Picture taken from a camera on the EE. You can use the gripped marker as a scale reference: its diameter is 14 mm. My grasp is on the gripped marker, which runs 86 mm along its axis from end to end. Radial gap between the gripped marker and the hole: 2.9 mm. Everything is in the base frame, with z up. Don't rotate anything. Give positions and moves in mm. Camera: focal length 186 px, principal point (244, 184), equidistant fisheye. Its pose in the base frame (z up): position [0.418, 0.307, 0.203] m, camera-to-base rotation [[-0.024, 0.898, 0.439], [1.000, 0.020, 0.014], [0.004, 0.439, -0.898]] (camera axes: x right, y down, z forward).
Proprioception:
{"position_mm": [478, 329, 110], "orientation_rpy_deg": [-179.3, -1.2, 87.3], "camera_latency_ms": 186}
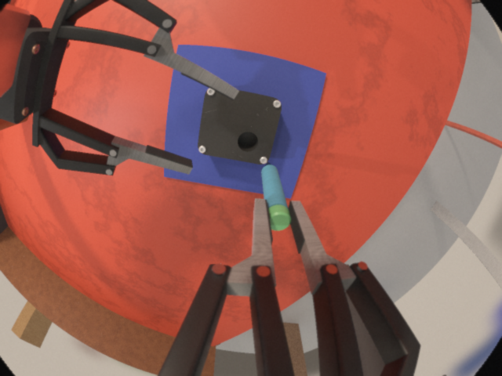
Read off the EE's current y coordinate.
329 mm

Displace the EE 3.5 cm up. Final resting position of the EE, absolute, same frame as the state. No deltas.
[478, 329, 145]

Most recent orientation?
[-179.3, -1.2, 87.3]
